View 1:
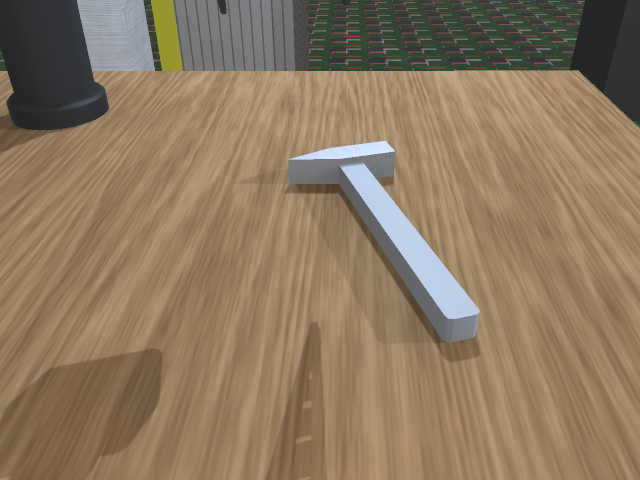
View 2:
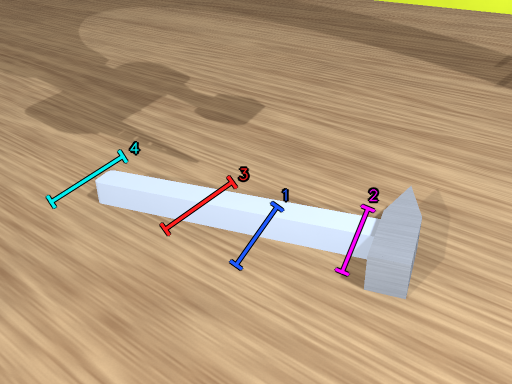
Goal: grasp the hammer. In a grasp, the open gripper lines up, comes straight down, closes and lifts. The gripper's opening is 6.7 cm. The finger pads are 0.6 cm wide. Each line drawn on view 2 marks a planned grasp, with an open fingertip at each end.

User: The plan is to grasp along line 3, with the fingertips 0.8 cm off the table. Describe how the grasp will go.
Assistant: It swings in the fingers, since they grip too far from its center of mass.
